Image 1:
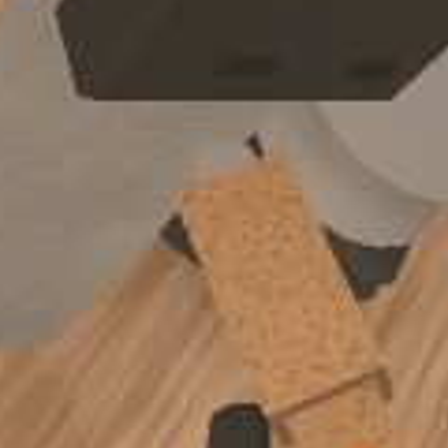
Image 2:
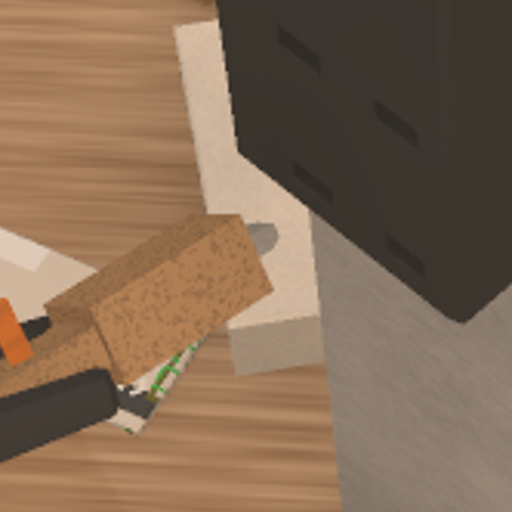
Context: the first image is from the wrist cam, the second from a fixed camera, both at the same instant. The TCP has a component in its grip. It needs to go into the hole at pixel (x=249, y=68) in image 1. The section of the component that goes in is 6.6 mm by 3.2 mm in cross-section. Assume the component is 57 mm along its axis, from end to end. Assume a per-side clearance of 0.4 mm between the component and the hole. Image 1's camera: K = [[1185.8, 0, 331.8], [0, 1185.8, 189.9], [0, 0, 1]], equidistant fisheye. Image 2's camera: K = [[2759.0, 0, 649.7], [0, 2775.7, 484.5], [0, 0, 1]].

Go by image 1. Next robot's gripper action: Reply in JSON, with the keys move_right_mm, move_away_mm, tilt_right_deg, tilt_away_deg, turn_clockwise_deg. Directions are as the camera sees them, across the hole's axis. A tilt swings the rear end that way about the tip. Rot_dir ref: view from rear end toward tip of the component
{"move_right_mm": 6.1, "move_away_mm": -3.3, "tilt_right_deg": -5, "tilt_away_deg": 8, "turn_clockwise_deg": 38}
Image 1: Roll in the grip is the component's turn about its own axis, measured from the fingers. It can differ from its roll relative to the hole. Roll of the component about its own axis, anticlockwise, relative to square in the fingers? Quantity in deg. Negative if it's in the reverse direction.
5
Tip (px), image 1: (217, 149)
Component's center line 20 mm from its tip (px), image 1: (287, 306)
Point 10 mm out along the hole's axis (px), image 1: (278, 150)
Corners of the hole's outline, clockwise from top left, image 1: (229, 58), (286, 59), (268, 79), (212, 78)
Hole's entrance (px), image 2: (312, 184)
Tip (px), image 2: (267, 229)
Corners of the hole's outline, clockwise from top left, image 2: (292, 160), (331, 190), (332, 209), (294, 178)
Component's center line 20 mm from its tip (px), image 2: (153, 301)
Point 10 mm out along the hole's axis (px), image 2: (257, 228)
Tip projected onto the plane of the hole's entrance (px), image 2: (301, 202)
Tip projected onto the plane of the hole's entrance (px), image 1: (200, 100)
